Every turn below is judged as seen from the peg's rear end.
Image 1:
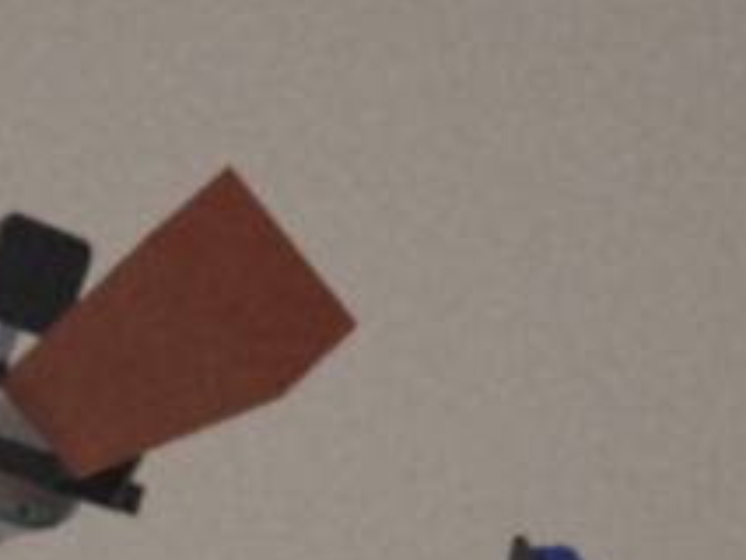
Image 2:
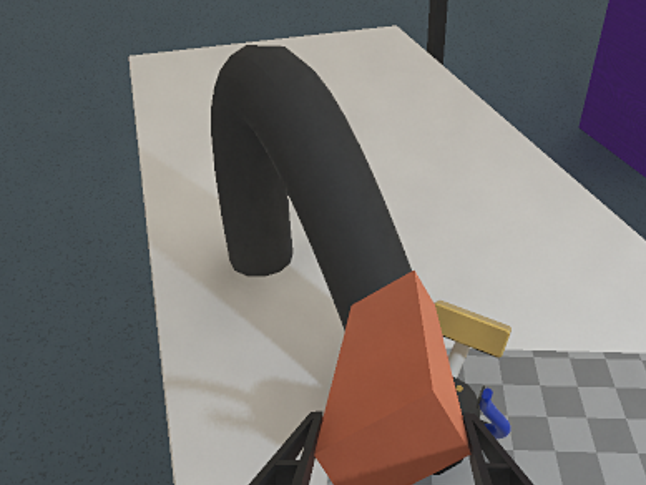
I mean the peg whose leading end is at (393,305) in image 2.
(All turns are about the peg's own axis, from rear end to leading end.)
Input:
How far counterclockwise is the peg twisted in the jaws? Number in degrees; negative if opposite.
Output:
30

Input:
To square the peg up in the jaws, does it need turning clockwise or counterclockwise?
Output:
clockwise
